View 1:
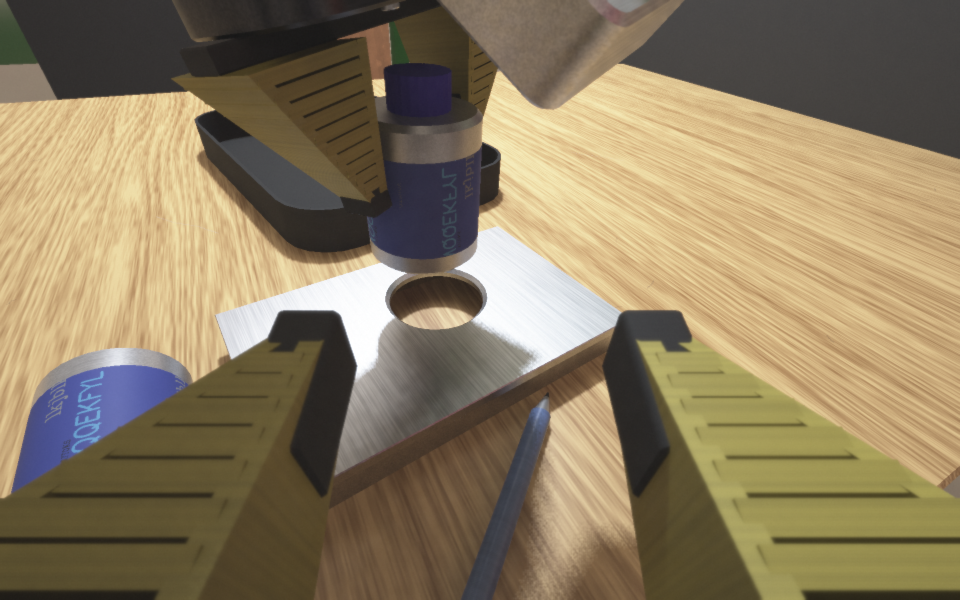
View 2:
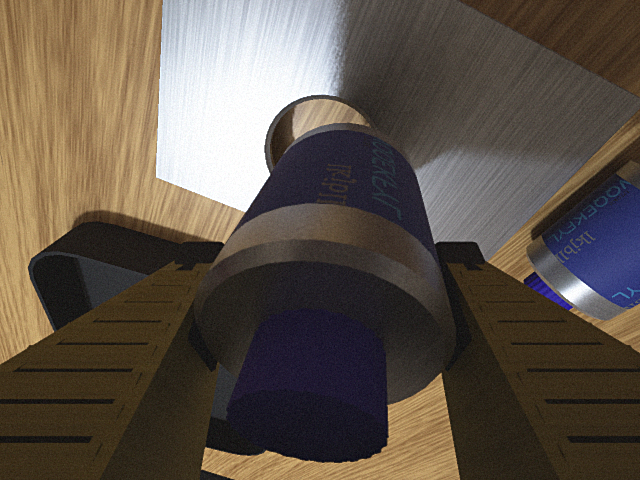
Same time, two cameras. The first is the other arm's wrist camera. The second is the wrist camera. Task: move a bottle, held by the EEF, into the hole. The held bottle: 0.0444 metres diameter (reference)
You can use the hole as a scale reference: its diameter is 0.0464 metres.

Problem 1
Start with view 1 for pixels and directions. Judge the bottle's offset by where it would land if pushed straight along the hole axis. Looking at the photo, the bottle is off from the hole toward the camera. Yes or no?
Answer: Yes

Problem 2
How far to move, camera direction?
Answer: 11 mm away from the camera.

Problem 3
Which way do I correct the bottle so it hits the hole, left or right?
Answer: right

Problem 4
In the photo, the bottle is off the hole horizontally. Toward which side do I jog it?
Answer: The right side

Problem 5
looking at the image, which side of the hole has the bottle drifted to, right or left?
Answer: left
